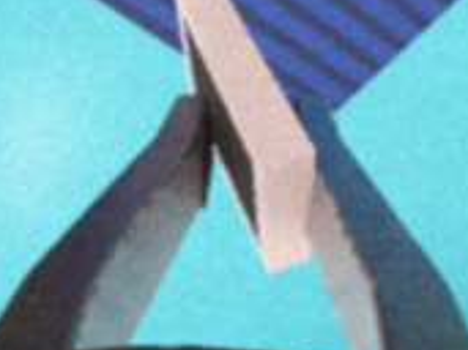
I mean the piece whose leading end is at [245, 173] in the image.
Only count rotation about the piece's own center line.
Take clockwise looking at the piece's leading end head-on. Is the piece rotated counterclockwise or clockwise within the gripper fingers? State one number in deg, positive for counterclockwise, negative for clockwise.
-23
